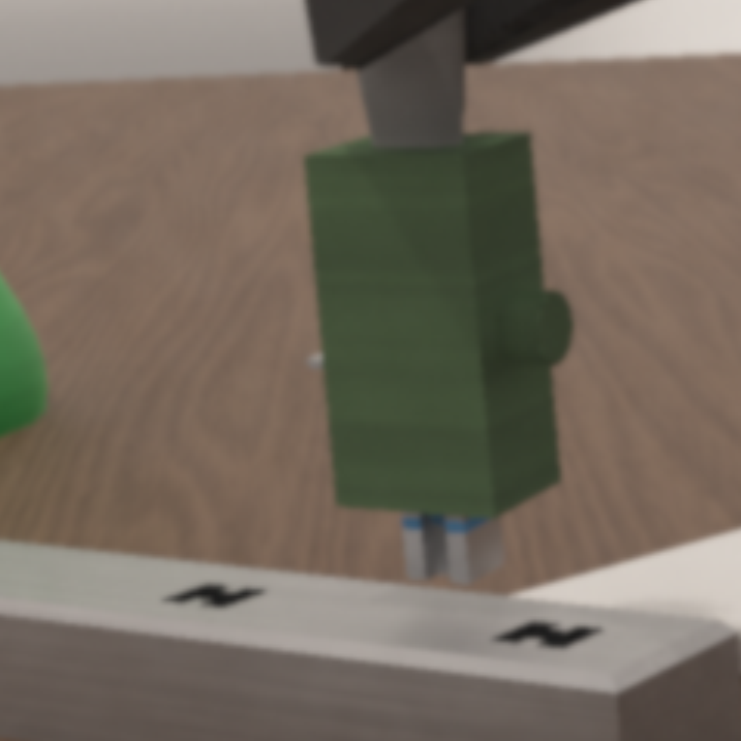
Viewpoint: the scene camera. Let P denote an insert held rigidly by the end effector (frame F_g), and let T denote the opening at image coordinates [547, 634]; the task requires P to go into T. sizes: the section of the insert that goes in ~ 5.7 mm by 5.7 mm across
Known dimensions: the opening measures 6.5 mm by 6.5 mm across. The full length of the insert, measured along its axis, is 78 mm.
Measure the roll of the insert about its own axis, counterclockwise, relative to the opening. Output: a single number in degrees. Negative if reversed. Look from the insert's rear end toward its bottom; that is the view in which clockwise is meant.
+2
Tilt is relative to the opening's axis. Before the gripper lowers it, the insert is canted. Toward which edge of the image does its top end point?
Left
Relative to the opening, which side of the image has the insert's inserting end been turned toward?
Right
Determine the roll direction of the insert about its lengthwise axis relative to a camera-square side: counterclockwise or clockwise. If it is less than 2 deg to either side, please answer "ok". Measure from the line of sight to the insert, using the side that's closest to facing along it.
Clockwise
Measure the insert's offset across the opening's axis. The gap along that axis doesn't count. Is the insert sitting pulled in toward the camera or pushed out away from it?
Pushed out away from the camera, 11.6 mm.
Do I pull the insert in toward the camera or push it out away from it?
Pull it in toward the camera, 11.6 mm.
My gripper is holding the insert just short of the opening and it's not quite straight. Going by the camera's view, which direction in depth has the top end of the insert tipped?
Toward the camera
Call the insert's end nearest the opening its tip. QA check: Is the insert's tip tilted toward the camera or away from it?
The tip is tilted 4° away from the camera.
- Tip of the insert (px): (456, 571)
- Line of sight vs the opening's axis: 76 deg
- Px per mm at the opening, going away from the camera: 3.3
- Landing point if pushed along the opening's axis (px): (457, 601)
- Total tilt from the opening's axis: 5 deg
